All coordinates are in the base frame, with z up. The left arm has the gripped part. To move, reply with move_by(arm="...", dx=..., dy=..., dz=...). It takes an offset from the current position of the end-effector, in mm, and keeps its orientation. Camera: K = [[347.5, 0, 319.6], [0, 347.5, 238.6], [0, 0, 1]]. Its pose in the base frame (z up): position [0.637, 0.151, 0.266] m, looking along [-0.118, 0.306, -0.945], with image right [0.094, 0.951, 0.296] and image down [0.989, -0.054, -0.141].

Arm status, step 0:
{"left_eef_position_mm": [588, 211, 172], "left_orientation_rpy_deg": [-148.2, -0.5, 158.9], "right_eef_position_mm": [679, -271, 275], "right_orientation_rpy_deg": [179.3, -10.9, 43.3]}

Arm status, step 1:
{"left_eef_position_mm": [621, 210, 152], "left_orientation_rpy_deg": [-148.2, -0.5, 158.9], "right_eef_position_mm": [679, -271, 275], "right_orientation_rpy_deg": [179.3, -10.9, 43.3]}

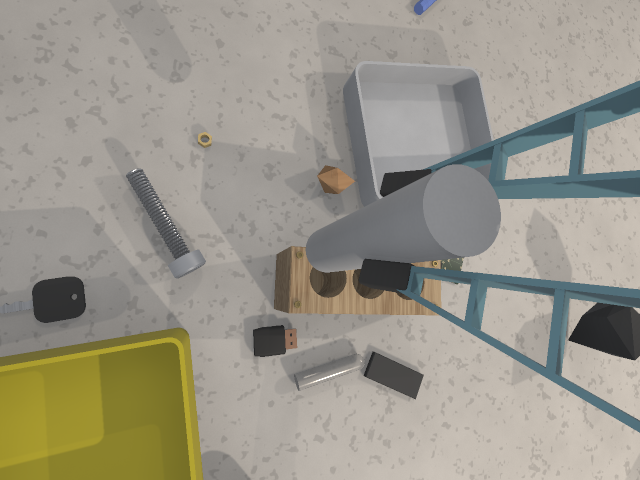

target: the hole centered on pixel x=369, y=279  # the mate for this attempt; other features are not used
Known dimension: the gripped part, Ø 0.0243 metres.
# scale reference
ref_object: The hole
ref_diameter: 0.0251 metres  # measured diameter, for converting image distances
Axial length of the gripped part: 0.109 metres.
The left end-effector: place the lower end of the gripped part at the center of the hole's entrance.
move_by(arm="left", dx=19, dy=39, dz=-31)
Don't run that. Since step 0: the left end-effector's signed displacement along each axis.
[33, -1, -20]
